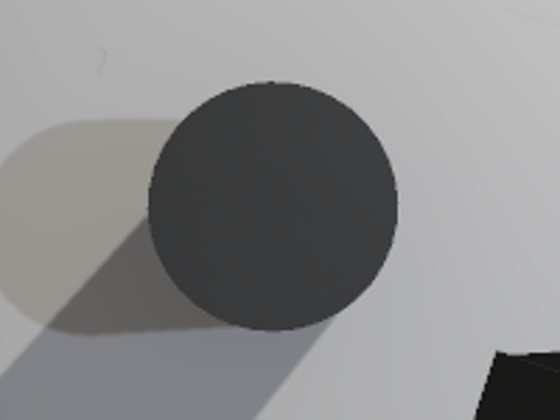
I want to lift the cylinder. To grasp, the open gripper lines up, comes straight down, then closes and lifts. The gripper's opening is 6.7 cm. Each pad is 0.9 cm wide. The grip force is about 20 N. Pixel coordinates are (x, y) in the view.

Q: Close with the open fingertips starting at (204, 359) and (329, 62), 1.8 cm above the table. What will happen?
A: It's held firmly, and lifts cleanly.
